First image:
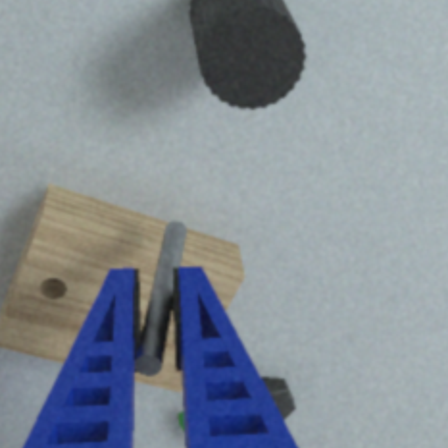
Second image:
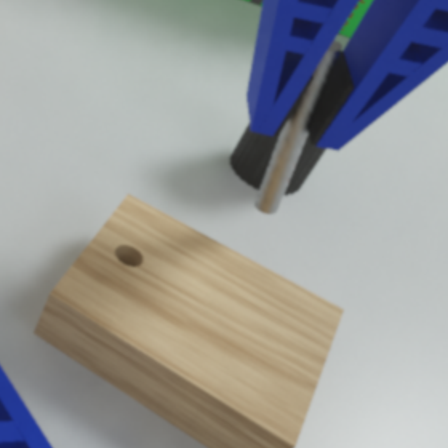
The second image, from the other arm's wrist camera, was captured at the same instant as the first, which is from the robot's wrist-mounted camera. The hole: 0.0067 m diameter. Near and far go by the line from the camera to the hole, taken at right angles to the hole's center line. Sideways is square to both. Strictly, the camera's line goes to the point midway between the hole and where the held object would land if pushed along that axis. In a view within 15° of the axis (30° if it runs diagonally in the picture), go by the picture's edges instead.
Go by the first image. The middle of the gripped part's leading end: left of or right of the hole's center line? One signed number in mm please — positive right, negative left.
28.8
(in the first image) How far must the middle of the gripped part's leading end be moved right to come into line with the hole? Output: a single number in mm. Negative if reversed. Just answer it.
-28.8
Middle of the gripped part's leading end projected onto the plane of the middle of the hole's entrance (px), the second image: (252,227)
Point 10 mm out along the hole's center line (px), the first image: (49,313)
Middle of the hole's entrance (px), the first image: (53,288)
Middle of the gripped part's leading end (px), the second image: (266,206)
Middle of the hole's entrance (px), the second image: (129,255)
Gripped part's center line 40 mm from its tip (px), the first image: (152,345)
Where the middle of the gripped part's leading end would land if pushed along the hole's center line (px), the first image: (174,213)
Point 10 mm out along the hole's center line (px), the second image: (143,226)
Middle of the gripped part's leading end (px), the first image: (176,230)
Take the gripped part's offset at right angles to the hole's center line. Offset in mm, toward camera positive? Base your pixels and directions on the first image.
23.4 mm
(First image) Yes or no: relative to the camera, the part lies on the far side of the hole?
No
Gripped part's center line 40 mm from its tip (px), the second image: (319,68)
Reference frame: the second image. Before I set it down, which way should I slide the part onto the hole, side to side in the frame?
Left
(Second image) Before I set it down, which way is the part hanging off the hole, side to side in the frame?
Right
